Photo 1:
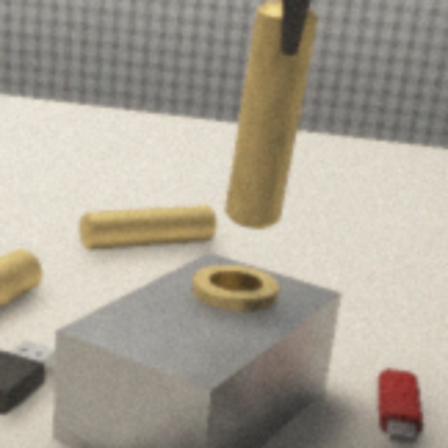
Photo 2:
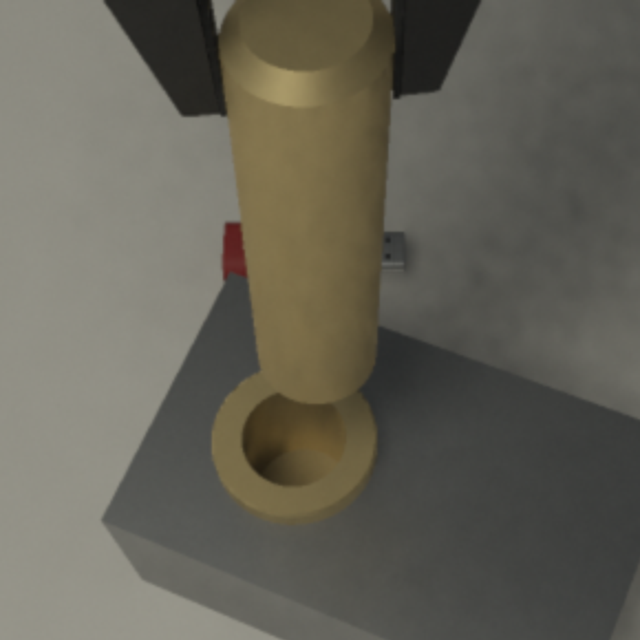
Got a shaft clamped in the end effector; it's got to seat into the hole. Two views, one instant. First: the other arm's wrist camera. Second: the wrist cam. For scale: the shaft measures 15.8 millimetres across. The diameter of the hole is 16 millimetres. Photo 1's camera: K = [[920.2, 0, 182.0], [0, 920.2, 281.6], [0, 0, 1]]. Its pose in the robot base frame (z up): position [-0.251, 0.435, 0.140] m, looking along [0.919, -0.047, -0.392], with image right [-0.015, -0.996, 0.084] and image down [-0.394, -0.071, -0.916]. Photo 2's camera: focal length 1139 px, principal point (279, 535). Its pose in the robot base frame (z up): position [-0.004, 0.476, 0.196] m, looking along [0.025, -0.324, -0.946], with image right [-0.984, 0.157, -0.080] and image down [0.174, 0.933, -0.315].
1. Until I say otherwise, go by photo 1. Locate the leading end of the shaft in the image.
(251, 220)
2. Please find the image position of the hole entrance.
(236, 281)
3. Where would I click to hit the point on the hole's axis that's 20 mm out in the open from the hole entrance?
(243, 216)
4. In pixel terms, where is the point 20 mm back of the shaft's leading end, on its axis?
(263, 152)
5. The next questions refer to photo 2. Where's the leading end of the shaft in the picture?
(317, 359)
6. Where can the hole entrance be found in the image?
(293, 437)
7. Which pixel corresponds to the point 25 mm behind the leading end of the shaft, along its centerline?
(313, 248)
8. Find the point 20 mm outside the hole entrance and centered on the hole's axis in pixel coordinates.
(283, 378)
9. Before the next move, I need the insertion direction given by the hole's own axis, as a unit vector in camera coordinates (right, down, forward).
[0.08, 0.32, 0.95]
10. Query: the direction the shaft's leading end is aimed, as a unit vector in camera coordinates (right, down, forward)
[0.05, 0.36, 0.93]
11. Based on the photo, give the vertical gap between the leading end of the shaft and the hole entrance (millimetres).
20.5
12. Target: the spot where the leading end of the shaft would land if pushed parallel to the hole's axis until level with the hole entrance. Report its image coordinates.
(323, 421)
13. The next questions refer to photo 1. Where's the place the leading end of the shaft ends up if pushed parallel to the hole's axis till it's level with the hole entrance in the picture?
(243, 288)
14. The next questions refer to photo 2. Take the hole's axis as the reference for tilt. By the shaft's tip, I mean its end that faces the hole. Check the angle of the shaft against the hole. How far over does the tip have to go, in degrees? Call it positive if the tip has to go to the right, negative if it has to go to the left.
+2°
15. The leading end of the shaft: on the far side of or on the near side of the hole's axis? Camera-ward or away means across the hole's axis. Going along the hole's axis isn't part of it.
far side
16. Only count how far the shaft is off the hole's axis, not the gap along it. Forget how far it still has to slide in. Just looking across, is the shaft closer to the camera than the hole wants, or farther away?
farther away
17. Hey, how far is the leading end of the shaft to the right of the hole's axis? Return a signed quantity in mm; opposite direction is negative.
+4.9
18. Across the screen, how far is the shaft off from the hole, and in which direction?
4.9 mm to the right
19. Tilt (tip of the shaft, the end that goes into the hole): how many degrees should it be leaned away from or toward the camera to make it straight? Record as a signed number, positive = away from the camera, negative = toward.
3°
